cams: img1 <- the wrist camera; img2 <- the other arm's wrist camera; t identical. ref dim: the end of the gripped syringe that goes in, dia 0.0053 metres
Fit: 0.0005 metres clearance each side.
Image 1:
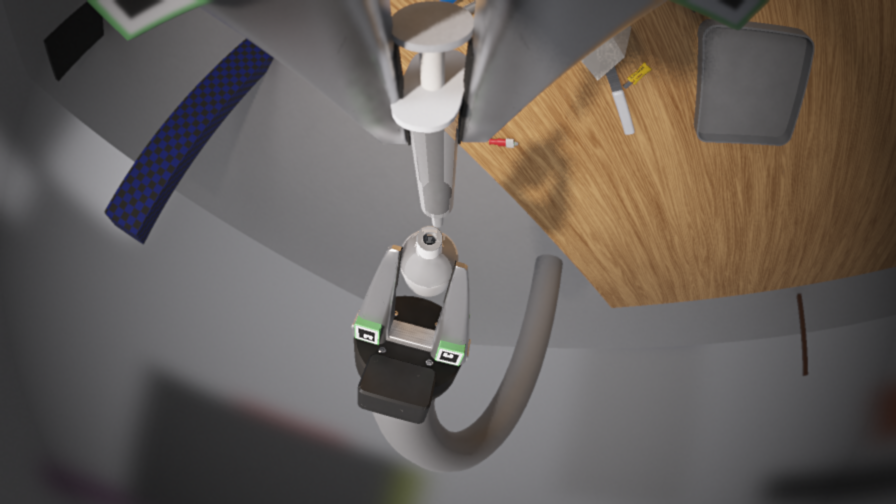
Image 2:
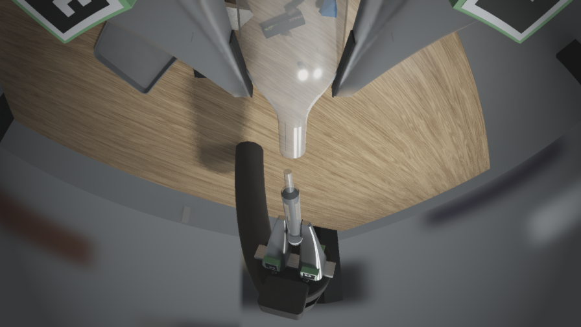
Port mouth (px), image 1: (429, 238)
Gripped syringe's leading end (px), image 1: (437, 222)
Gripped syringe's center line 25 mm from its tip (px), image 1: (436, 196)
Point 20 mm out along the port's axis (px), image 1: (430, 225)
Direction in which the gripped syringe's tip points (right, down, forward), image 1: [-0.02, 0.27, 0.96]
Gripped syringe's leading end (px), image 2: (287, 171)
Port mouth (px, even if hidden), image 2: (292, 150)
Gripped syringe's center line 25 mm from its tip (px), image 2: (290, 197)
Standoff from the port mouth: 18 mm
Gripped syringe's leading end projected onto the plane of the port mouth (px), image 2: (287, 146)
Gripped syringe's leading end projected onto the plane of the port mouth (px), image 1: (436, 234)
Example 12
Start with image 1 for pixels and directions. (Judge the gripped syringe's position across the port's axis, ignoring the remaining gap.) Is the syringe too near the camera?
No
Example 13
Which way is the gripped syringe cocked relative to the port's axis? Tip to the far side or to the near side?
Near side
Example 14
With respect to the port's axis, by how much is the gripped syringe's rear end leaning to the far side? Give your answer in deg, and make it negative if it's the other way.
2
